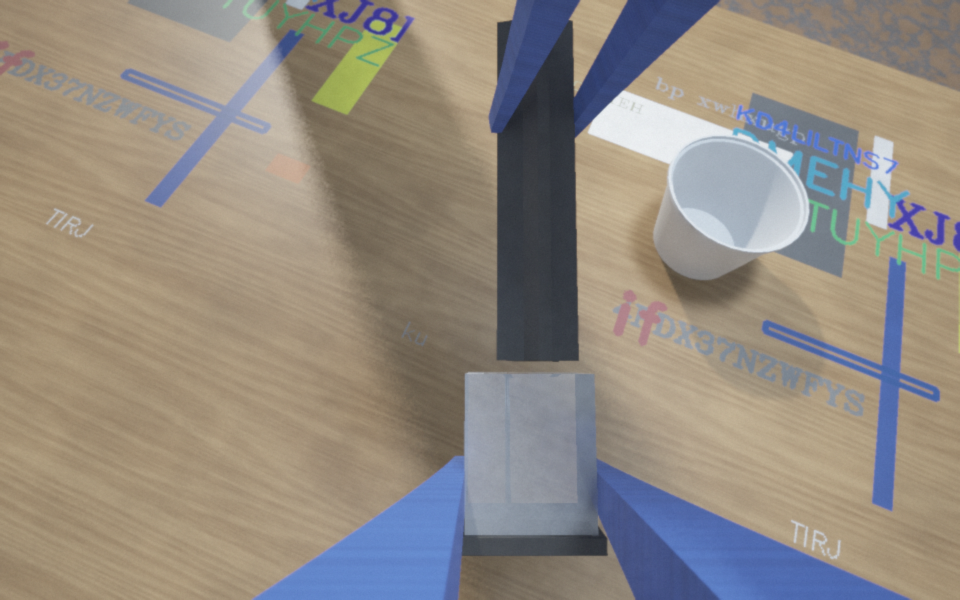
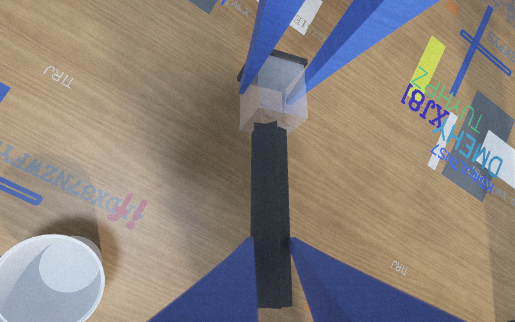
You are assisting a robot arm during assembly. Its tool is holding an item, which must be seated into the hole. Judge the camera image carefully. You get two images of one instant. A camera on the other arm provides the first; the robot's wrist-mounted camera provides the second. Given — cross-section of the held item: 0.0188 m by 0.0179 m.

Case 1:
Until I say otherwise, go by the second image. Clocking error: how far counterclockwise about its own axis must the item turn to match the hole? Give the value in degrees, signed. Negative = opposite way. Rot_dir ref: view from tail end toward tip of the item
-16
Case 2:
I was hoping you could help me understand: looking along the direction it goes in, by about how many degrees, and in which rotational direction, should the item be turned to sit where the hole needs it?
16° clockwise
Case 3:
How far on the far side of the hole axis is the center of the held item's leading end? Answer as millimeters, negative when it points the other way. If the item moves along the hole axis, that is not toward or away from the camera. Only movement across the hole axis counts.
-1
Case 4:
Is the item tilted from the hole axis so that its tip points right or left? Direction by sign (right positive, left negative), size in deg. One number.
1
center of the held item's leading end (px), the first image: [537, 360]
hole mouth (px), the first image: [525, 373]
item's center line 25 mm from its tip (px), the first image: [536, 256]
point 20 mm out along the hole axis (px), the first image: [524, 288]
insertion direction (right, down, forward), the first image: [0.00, 0.99, -0.12]
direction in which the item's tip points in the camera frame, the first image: [-0.01, 0.99, -0.13]
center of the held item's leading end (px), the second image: [268, 128]
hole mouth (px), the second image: [272, 124]
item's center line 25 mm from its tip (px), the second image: [268, 174]
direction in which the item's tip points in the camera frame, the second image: [0.00, -0.94, 0.35]
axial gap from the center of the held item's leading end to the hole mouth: 3 mm
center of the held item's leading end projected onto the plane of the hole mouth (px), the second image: [267, 123]
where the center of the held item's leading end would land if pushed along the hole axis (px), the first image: [537, 373]
